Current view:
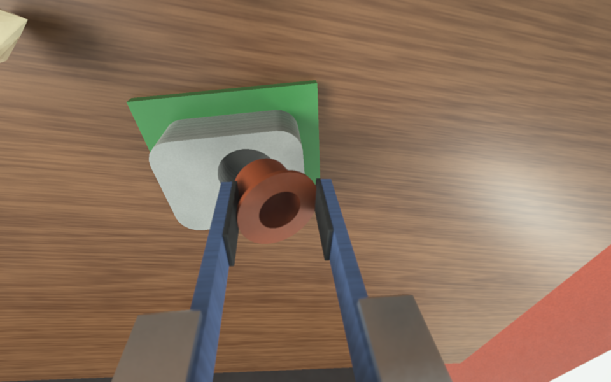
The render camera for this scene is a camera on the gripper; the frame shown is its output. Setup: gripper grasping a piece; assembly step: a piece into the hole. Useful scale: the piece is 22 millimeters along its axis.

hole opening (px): (248, 175)
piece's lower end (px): (261, 184)
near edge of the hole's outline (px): (250, 149)
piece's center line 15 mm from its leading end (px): (274, 201)
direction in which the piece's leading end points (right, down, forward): [-0.46, -0.55, 0.70]
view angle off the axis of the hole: 34°
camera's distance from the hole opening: 14.8 cm
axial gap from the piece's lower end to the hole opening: 17 mm
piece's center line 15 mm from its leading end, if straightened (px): (261, 204)
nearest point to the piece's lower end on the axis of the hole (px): (246, 195)
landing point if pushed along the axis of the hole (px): (262, 165)
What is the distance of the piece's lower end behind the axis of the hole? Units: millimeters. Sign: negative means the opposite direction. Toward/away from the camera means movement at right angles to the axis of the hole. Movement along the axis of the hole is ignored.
-8
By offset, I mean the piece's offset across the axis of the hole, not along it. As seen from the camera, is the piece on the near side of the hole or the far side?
near
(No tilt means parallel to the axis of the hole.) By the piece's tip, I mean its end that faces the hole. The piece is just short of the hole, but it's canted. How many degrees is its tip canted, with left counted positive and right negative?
+22°
